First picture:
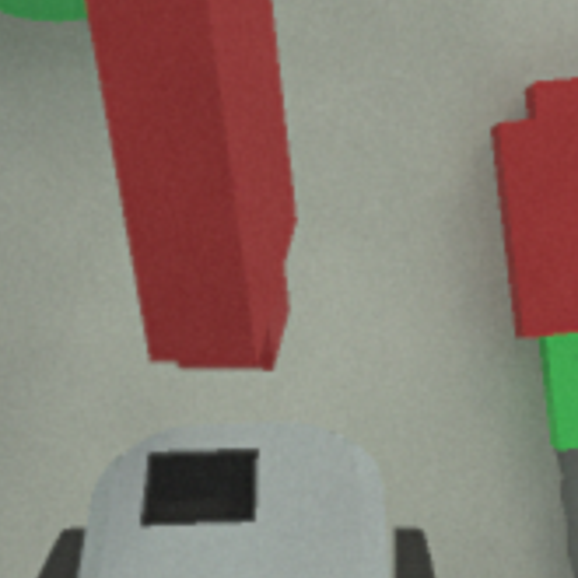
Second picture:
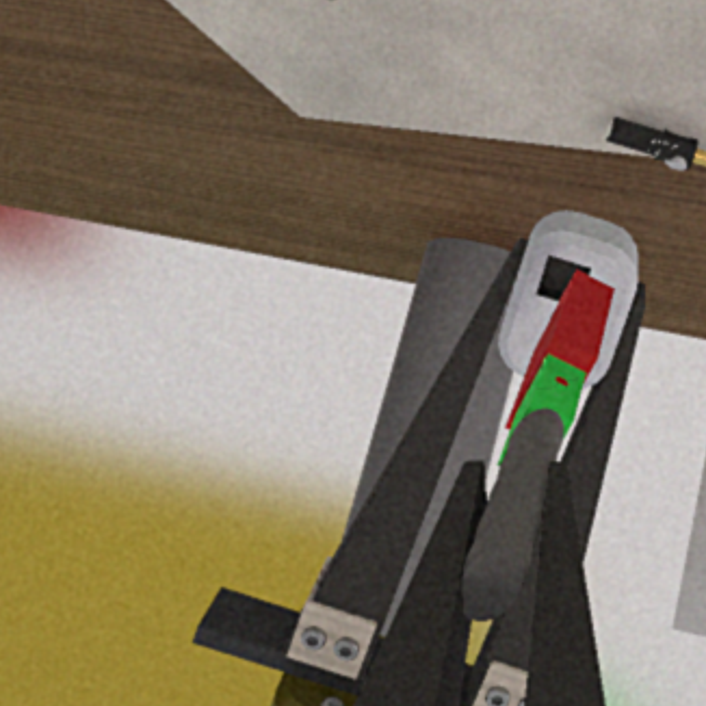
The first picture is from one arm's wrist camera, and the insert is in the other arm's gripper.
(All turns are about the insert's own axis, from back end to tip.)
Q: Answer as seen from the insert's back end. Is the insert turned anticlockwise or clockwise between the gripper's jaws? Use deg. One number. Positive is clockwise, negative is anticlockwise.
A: 26
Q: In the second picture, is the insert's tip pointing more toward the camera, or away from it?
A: Away
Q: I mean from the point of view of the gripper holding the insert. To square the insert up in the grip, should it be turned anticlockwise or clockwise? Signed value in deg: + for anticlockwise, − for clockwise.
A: 26
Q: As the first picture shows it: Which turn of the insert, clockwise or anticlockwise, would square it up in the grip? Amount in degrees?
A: Anticlockwise, 26 deg
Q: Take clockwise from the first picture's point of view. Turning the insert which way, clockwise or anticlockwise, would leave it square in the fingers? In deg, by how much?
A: Anticlockwise, 26 deg
